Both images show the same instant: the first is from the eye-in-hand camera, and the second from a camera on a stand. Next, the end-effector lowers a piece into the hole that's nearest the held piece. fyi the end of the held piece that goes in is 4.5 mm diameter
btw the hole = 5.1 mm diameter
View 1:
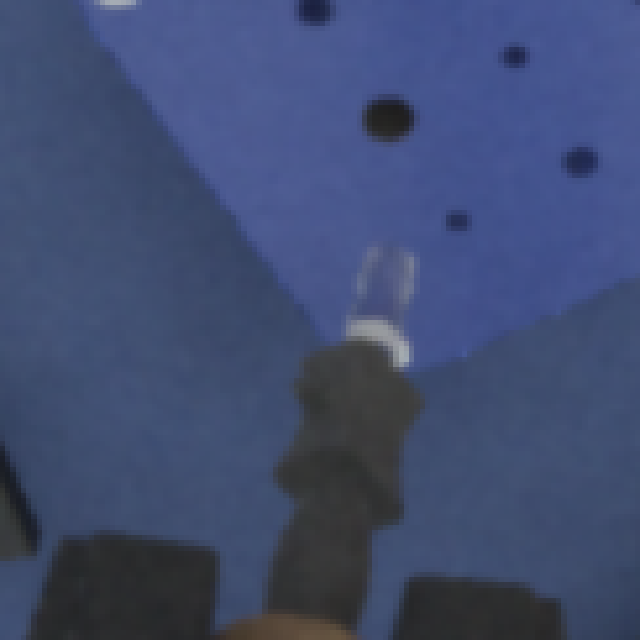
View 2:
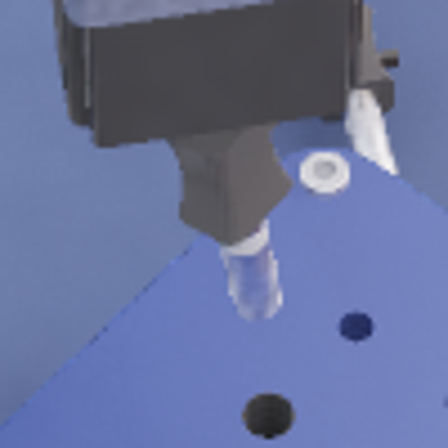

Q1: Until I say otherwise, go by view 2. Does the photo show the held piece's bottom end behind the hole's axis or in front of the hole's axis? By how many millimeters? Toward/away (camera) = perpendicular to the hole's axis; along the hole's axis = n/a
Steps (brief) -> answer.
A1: View 2: leading end at (258, 303), hole at (268, 415)
View 1: leading end at (389, 262), hole at (388, 119)
Let g be the gap along the axis, d the offset away from view 2's camera, and s the offset to the right in view 2
s ≈ -1.0 mm
In view 2 it looks 10.3 mm out along the axis: 0.5 g + 0.86 d = 10.3
In view 1 it looks 12.2 mm out along the axis: 0.52 g - 0.28 d - 0.81 s = 12.2
Solving: g = 21.6 mm, d = -0.6 mm
Answer: 0.6 mm in front
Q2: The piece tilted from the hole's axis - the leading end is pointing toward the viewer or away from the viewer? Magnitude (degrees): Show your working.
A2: Leading end at (258, 303)
20 mm back along its center line: (227, 160)
If it were straight, that would be at (258, 176)
The difference has a component of 17.8 px away from the viewer
At about 9.5 px/mm, that's 17.8 / 9.5 = 1.9 mm
Its back end leans asin(1.9 / 20) = 5° that way, so its leading end points toward the viewer
Answer: 5° toward
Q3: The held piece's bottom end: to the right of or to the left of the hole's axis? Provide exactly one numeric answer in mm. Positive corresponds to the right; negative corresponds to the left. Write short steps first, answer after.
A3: Leading end at (258, 303), hole at (268, 415)
Gap along the axis ≈ 21.6 mm
Pushed straight in, it lands at (258, 421)
Its miss has a component of 10.3 px to the left
Scale that way ≈ 10.15 px/mm
Offset = 10.3 / 10.15 = 1.0 mm
Answer: -1.0
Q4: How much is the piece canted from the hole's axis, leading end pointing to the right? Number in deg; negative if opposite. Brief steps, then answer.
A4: Leading end at (258, 303)
20 mm back along its center line: (227, 160)
If it were straight, that would be at (258, 176)
The difference has a component of 31.2 px to the left
At about 11.69 px/mm, that's 31.2 / 11.69 = 2.7 mm
Its back end leans asin(2.7 / 20) = 8° that way, so its leading end points to the right
Answer: 8
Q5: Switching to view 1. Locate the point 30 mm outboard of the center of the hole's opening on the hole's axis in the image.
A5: (385, 310)
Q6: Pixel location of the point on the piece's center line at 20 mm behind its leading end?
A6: (352, 431)
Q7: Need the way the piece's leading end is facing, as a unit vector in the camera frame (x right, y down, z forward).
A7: [0.15, -0.49, 0.86]
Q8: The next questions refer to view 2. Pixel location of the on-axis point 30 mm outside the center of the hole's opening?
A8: (269, 245)
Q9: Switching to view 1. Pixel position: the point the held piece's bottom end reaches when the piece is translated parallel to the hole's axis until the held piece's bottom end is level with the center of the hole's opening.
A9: (391, 130)
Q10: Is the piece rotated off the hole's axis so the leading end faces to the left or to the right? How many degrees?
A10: 8° right
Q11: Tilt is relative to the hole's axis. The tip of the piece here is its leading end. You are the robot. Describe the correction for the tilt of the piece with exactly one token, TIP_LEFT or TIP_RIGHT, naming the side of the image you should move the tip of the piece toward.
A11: TIP_LEFT
